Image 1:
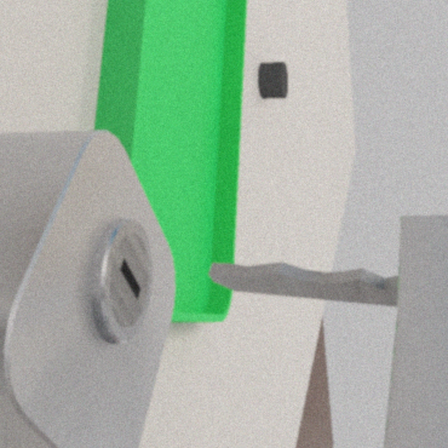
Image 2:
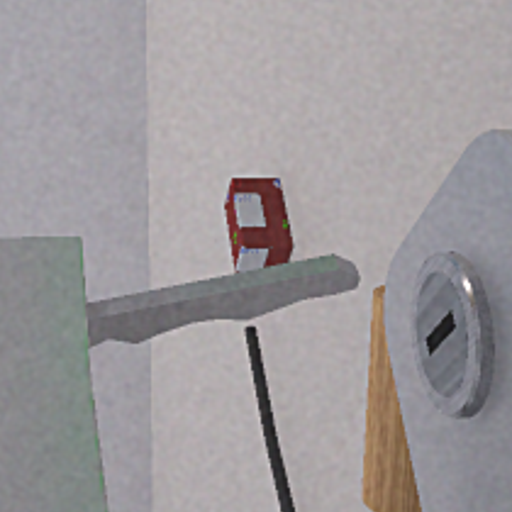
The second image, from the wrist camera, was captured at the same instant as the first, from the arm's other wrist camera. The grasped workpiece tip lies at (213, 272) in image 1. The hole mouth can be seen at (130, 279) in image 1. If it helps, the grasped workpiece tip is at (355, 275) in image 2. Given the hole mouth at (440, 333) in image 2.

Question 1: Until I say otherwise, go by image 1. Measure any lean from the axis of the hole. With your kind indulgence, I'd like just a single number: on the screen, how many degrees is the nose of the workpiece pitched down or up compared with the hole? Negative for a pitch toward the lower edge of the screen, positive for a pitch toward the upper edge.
+6.1°
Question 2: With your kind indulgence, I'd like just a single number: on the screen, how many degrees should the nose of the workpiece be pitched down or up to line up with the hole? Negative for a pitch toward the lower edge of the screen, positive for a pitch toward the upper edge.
-6.1°
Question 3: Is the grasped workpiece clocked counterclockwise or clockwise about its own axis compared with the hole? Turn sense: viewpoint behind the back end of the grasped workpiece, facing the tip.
counterclockwise
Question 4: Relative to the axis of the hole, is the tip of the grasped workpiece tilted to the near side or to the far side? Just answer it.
far side
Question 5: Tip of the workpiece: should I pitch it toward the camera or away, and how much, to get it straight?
Toward, 9.9°
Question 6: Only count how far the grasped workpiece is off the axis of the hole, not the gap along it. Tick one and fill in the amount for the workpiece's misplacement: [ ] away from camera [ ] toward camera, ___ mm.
Away from camera, 7.4 mm
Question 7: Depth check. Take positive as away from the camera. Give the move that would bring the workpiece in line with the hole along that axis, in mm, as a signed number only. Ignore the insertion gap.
-7.4
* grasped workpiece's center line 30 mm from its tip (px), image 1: (384, 287)
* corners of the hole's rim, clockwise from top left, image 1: (123, 257), (140, 288), (137, 300), (119, 269)
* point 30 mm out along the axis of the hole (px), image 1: (318, 274)
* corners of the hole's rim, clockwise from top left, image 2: (451, 309), (456, 327), (430, 356), (425, 338)
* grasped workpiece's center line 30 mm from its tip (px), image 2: (107, 325)
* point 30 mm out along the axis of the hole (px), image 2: (191, 330)
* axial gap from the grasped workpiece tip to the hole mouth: 10.9 mm
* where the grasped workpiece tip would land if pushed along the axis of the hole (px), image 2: (447, 276)
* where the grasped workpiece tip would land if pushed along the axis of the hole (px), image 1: (148, 273)
